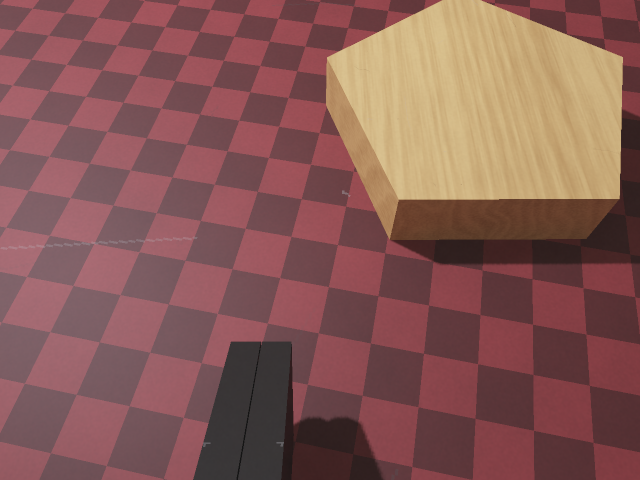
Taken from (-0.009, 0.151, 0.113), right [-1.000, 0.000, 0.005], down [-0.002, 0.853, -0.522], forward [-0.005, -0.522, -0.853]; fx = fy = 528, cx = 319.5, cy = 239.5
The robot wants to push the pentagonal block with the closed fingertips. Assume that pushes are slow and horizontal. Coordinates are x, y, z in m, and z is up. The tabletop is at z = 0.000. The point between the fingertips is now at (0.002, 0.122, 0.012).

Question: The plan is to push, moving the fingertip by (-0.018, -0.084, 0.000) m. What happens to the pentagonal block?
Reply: It slides, and turns clockwise by about 15° (seen from above).
